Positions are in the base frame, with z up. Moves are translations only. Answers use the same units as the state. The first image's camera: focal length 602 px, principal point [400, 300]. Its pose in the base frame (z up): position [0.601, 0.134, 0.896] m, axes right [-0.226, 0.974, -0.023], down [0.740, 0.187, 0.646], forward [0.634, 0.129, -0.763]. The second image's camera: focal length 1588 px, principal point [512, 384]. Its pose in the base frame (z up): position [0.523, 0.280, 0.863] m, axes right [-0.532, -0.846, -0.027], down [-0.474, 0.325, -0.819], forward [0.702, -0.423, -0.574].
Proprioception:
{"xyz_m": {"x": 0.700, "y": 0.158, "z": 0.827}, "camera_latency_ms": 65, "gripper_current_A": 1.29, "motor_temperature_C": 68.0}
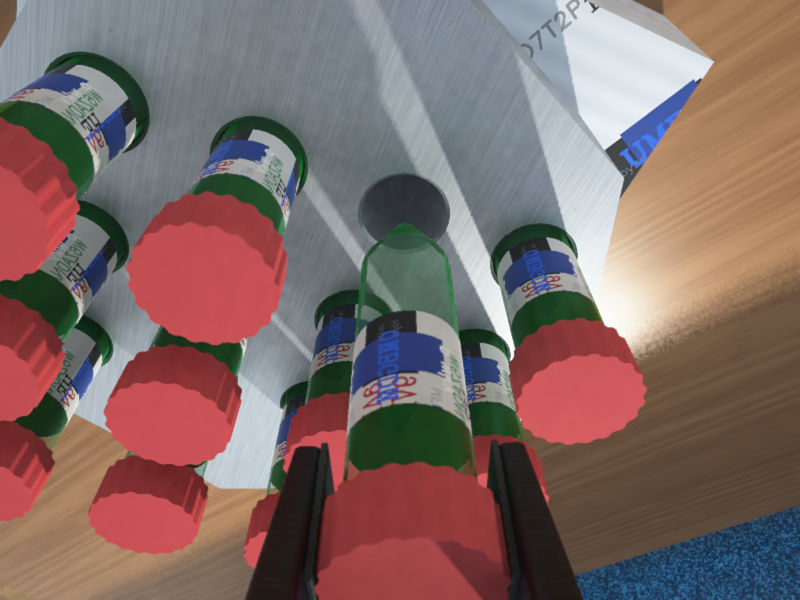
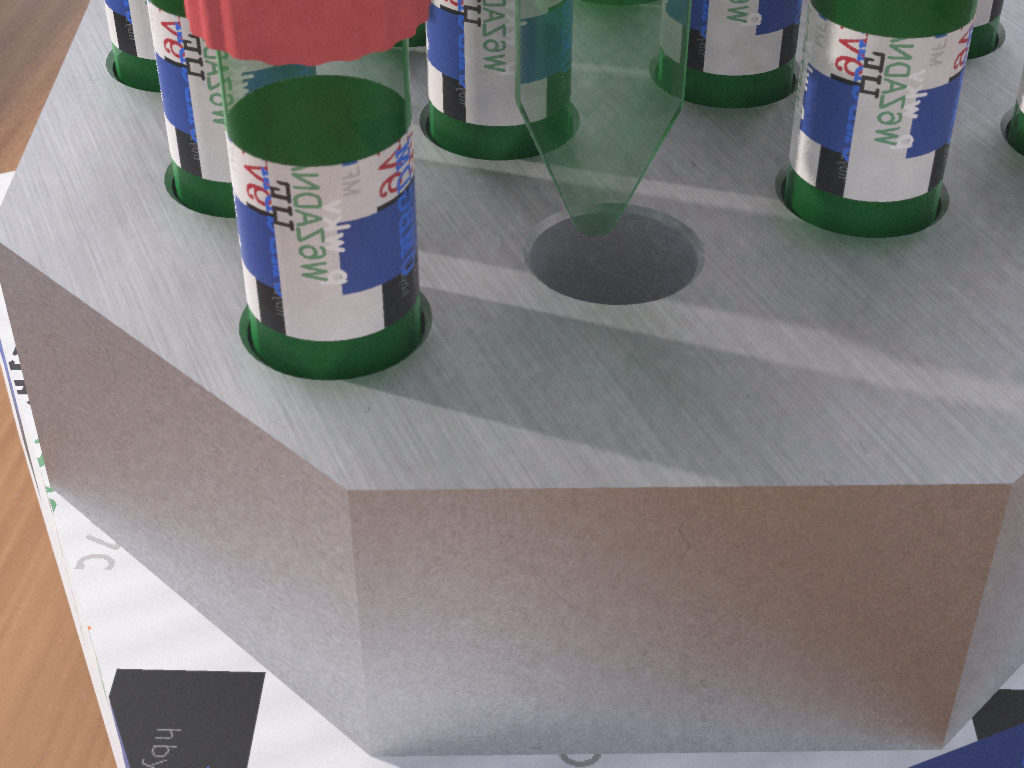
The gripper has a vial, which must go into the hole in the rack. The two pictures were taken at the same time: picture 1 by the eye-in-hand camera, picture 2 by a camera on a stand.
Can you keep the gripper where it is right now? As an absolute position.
{"x": 0.700, "y": 0.158, "z": 0.827}
